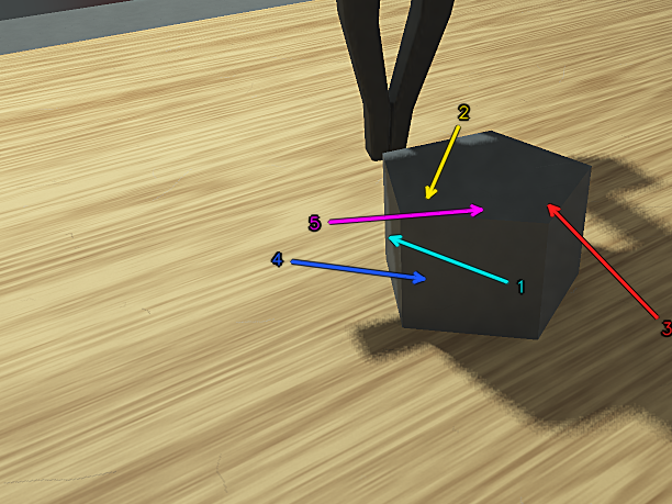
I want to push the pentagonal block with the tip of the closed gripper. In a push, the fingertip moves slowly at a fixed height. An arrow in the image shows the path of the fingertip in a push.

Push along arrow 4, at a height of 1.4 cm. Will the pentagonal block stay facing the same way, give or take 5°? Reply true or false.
false
